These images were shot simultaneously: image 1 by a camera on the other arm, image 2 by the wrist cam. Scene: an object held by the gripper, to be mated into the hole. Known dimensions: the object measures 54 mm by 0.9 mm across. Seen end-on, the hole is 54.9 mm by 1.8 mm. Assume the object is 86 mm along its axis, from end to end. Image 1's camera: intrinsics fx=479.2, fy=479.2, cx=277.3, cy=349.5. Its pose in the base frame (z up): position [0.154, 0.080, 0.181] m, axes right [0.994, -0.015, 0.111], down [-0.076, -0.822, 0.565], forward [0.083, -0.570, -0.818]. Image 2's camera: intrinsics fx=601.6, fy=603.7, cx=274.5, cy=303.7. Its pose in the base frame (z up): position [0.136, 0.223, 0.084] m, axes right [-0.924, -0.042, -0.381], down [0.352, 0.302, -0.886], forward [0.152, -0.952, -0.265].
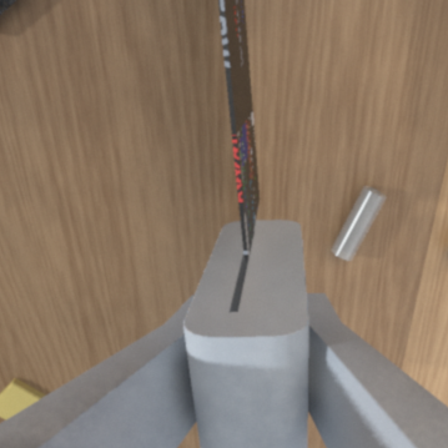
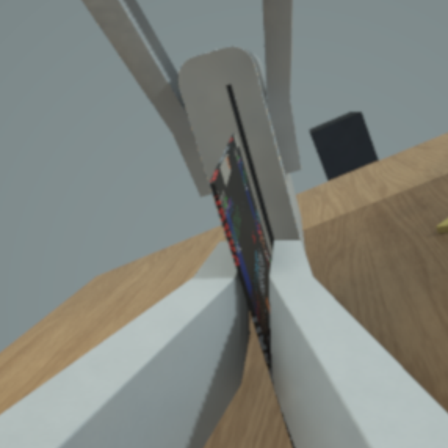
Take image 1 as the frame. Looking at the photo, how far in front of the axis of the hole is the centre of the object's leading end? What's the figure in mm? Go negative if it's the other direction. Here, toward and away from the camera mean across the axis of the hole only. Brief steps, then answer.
Tip at [253, 224], hole at [244, 262]
Gap along the axis ≈ 5.7 mm
Pushed straight in, it lands at [254, 245]
Its miss has a component of 16.6 px away from the viewer
Scale that way ≈ 1.3 px/mm
Offset = 16.6 / 1.3 = 12.8 mm
Final answer: -12.8

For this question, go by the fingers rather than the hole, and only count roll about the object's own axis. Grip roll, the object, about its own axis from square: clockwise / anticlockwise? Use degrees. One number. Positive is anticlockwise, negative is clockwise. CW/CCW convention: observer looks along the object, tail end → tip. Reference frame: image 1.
14

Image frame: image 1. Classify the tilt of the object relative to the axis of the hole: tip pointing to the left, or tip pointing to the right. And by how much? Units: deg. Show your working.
Tip at [253, 224]
30 mm back along its center line: [242, 94]
If it were straight, that would be at [247, 94]
The difference has a component of 4.8 px to the left
At about 4.37 px/mm, that's 4.8 / 4.37 = 1.1 mm
Its tail end leans asin(1.1 / 30) = 2° that way, so its tip points to the right
Final answer: right, 2 degrees

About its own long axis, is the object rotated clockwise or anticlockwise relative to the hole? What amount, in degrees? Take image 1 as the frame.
0 degrees
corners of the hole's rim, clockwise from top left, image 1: [248, 230], [254, 230], [238, 310], [229, 310]
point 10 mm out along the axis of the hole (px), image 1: [242, 221]
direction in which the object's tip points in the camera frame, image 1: [0.06, 0.86, 0.51]
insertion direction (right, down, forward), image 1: [0.02, 0.86, 0.51]
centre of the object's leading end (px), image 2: [258, 219]
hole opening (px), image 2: [253, 174]
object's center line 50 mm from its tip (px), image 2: [258, 267]
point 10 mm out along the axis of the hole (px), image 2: [252, 180]
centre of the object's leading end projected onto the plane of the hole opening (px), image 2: [259, 215]
